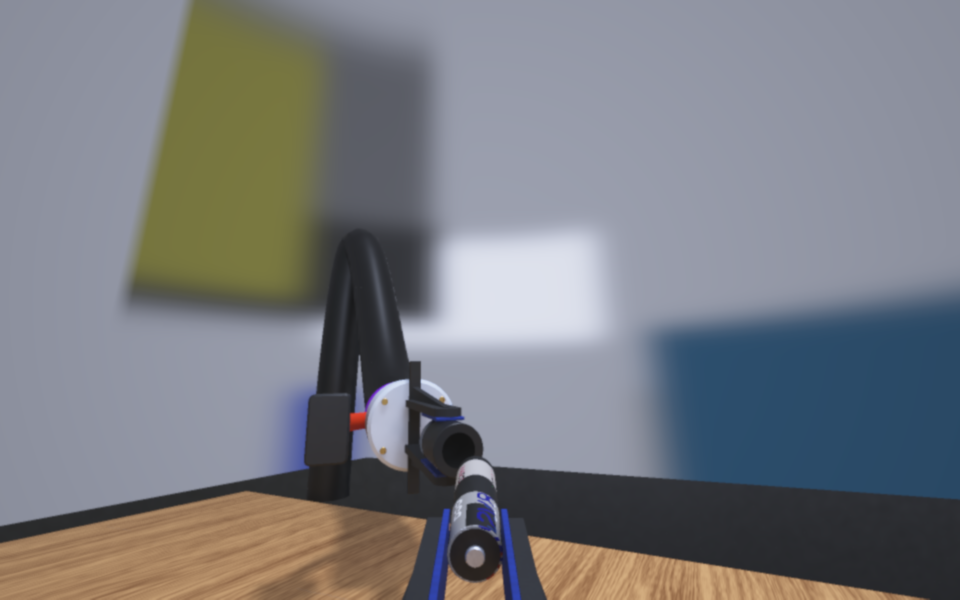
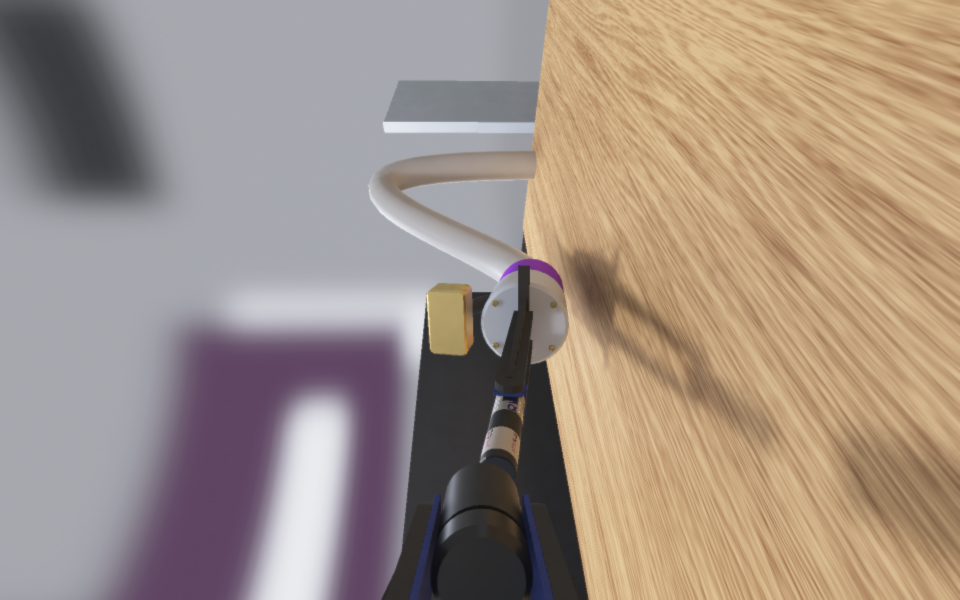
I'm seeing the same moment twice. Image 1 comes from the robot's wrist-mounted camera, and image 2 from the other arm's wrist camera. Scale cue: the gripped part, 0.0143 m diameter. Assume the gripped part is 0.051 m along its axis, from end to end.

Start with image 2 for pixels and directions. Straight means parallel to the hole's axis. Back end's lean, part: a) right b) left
a

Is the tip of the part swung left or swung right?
It's swung left.

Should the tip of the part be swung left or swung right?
It should be swung right.

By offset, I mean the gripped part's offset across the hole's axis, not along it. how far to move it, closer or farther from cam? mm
closer, 1.0 mm

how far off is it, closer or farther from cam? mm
farther, 1.0 mm

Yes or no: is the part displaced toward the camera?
No

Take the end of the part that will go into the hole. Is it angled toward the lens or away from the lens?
Away from the lens

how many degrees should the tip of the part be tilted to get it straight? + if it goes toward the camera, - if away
+17°

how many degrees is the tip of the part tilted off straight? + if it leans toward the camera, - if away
-17°

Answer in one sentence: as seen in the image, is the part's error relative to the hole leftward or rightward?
Its error is rightward.

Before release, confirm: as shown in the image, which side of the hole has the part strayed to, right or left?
Right
